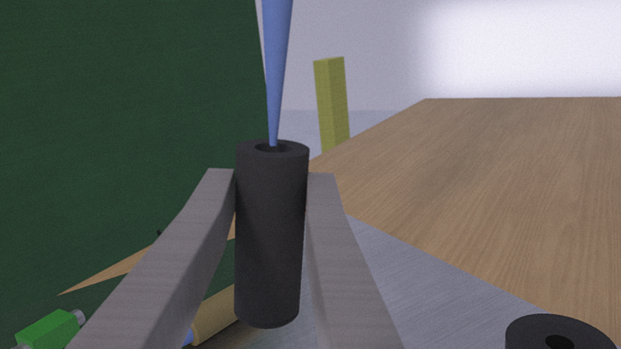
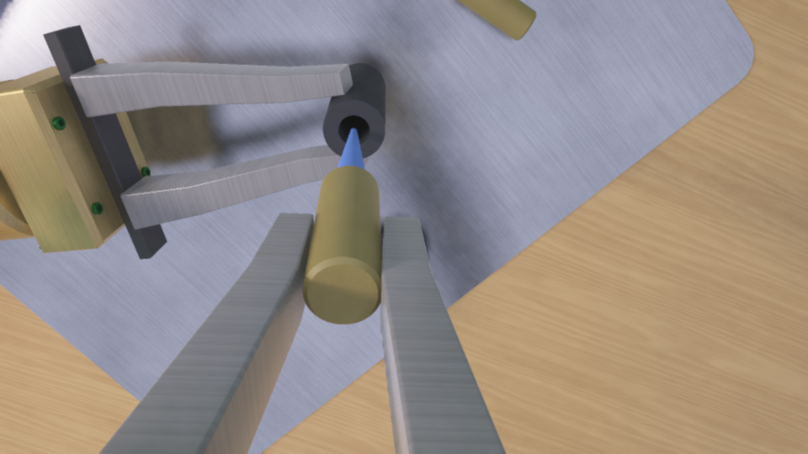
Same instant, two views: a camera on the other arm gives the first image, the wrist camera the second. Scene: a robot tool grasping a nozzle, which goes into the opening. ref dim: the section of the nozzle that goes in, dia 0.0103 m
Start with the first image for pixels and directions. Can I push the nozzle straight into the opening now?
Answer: Yes. It's lined up and straight, so push it straight in.
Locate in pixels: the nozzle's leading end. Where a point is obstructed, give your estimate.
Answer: (273,145)
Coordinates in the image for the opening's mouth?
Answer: (273,147)
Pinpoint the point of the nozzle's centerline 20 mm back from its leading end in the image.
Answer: (275,74)
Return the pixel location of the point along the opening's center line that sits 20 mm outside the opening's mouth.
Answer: (276,76)
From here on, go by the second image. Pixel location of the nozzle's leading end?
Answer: (353,131)
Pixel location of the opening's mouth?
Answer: (354,130)
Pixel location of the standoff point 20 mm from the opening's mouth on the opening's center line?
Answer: (350,151)
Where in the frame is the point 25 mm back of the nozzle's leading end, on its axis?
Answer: (352,157)
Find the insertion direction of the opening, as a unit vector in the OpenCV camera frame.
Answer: [-0.02, -0.47, 0.88]
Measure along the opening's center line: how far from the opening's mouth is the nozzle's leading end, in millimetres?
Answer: 0.7 mm
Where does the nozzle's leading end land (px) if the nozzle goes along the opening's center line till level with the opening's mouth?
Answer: (353,130)
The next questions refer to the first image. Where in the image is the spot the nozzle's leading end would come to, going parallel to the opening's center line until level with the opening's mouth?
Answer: (273,147)
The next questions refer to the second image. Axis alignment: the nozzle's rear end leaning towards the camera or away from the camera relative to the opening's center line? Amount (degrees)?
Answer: 1.4° towards
